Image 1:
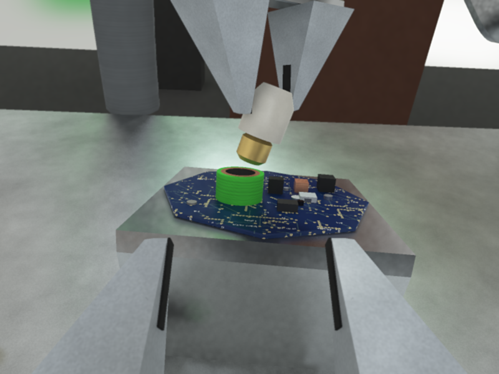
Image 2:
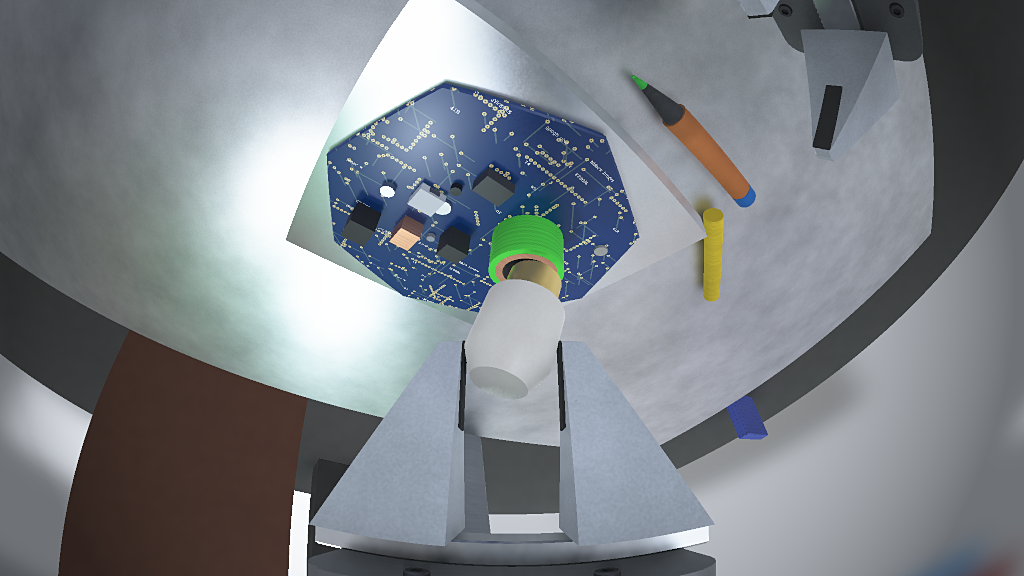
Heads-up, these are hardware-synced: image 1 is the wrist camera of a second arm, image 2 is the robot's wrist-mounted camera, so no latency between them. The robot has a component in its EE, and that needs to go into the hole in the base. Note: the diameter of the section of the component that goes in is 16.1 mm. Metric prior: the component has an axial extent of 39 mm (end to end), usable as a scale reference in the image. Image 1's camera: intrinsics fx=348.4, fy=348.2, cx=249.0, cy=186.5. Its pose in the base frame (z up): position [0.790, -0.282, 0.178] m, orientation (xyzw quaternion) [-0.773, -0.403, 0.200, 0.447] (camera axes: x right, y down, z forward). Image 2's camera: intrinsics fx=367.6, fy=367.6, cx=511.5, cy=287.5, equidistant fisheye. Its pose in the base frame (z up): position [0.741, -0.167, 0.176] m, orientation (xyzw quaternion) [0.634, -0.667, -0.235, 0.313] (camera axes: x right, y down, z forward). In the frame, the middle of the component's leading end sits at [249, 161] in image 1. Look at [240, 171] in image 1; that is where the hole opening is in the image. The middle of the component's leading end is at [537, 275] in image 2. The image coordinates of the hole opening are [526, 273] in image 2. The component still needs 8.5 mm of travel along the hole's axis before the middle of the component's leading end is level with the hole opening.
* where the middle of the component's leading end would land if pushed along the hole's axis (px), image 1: [248, 177]
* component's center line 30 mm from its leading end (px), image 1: [271, 104]

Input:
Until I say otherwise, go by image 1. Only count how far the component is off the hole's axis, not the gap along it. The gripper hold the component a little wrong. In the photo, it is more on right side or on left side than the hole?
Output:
Right side

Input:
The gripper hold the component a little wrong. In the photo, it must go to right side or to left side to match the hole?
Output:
Left side
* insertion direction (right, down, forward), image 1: [-0.07, 0.96, 0.27]
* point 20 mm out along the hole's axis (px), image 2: [523, 325]
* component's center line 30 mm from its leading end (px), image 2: [508, 355]
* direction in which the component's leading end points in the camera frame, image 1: [-0.35, 0.90, 0.26]

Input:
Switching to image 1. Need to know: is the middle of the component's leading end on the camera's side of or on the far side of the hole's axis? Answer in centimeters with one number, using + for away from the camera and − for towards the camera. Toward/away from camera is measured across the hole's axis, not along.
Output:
-1.1

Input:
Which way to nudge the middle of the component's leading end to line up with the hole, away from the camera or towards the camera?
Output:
away
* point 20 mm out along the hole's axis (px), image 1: [242, 135]
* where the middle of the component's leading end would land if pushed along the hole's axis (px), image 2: [537, 253]

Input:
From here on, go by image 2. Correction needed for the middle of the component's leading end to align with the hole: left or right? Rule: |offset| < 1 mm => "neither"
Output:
left

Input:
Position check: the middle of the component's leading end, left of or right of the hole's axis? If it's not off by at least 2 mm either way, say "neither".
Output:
right
